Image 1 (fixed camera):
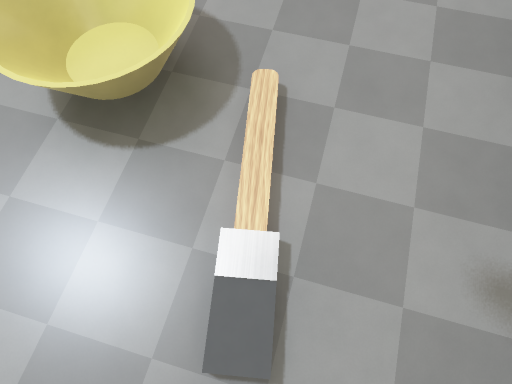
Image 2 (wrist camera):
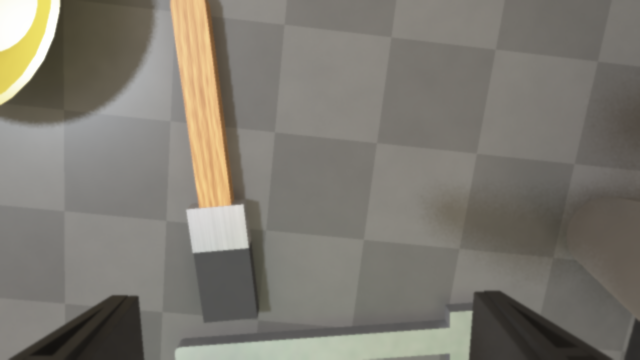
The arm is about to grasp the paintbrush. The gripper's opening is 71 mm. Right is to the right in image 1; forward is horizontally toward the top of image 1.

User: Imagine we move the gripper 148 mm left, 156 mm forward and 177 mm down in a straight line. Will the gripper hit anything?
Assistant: Yes
